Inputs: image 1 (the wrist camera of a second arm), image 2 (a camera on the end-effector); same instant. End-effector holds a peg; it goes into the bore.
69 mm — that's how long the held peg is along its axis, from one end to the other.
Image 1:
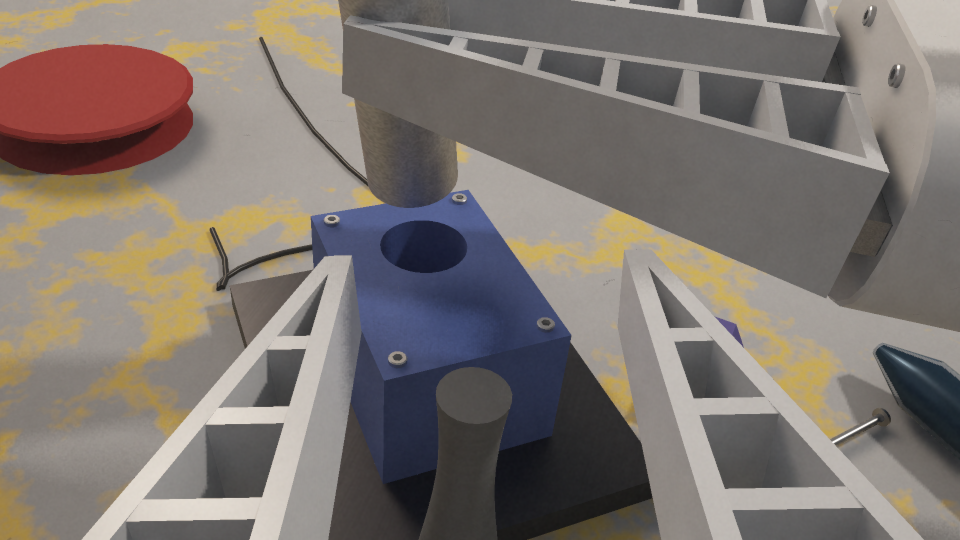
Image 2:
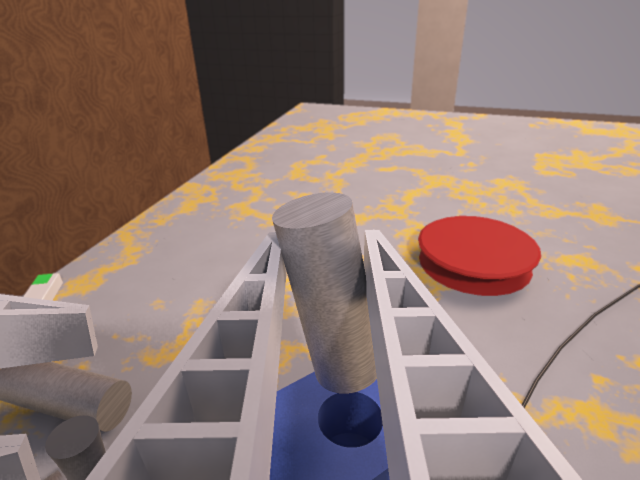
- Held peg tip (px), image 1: (412, 176)
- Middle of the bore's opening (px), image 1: (423, 245)
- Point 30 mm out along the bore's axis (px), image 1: (427, 162)
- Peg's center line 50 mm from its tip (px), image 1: (396, 25)
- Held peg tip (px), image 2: (348, 367)
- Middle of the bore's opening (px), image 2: (350, 417)
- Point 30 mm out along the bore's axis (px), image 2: (351, 365)
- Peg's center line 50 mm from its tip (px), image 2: (323, 258)
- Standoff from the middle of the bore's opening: 24.9 mm
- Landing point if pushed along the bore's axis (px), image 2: (347, 409)
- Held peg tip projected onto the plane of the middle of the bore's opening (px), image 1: (410, 244)

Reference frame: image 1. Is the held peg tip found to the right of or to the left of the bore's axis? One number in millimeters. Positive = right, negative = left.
-4.1

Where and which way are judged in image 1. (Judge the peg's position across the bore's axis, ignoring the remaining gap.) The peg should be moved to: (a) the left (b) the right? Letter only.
b

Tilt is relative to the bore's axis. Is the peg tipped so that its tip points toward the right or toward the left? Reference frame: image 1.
Its tip points toward the right.

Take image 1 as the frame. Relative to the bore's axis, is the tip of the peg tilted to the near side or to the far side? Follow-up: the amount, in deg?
Far side, 9 degrees

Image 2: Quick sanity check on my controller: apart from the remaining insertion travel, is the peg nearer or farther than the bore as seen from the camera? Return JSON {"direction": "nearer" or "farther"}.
{"direction": "farther"}

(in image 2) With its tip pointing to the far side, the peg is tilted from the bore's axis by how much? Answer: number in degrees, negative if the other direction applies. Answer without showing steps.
-3

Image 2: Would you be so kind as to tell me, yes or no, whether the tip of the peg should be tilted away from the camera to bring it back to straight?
Yes
